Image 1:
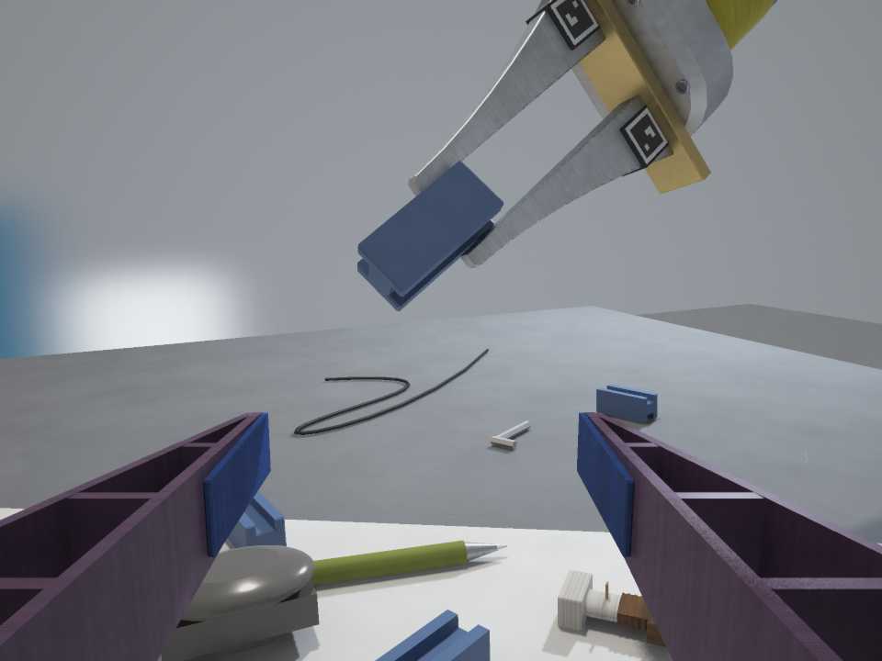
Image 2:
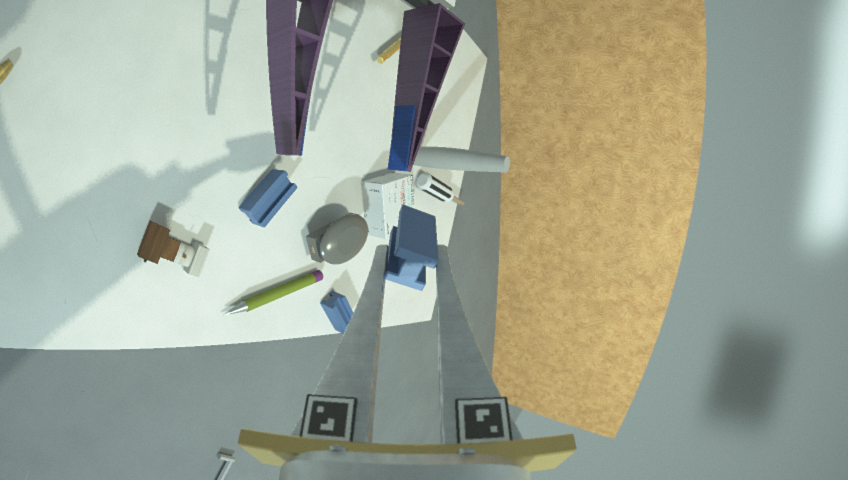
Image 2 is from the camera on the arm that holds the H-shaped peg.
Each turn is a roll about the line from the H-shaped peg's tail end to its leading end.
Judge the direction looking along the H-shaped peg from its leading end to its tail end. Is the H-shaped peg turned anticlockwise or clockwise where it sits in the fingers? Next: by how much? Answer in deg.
23° anticlockwise
